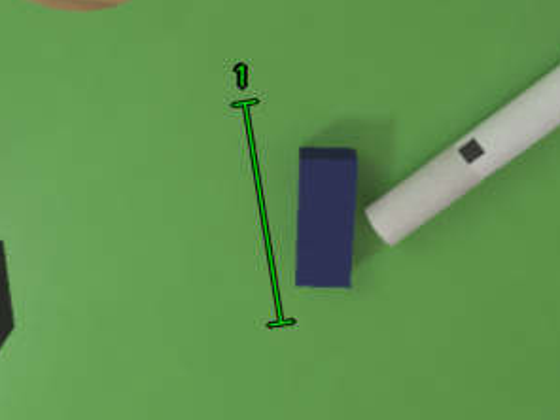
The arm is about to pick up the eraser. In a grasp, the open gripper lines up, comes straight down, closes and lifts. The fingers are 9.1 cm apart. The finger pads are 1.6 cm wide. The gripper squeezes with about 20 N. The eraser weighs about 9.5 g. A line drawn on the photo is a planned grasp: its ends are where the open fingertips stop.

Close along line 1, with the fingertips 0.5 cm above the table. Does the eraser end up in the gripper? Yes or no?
No
